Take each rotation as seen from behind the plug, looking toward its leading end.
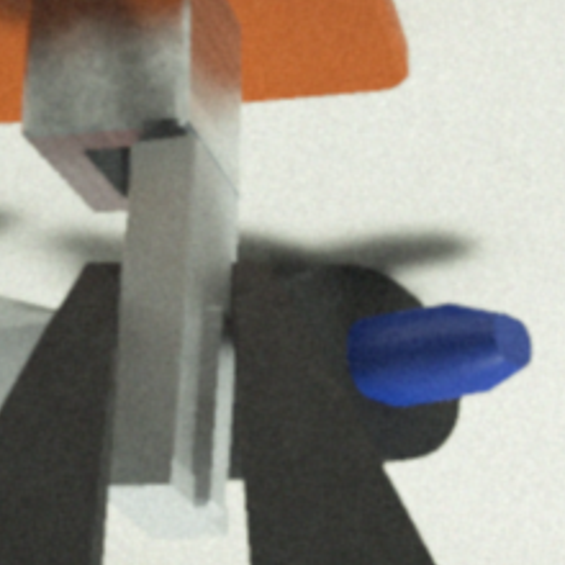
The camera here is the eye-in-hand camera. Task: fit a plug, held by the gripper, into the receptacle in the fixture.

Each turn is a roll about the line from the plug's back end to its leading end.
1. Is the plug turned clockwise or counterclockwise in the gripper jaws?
counterclockwise
